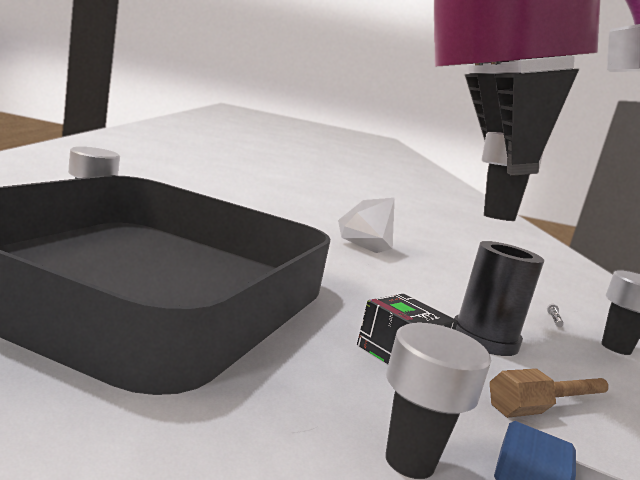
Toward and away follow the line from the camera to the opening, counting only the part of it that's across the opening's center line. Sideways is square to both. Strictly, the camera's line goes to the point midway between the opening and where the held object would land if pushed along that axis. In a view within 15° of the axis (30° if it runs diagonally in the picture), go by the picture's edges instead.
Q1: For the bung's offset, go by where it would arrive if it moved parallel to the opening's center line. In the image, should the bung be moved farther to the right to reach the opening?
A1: Yes
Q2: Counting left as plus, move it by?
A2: -11.5 mm
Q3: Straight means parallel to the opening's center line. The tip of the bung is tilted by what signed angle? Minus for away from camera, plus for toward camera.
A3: +2.7°
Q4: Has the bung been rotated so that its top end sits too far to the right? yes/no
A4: no
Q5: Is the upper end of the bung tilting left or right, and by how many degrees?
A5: Left, 5.0 degrees
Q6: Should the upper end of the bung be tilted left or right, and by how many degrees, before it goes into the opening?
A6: Right, 5.0 degrees
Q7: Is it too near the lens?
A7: No
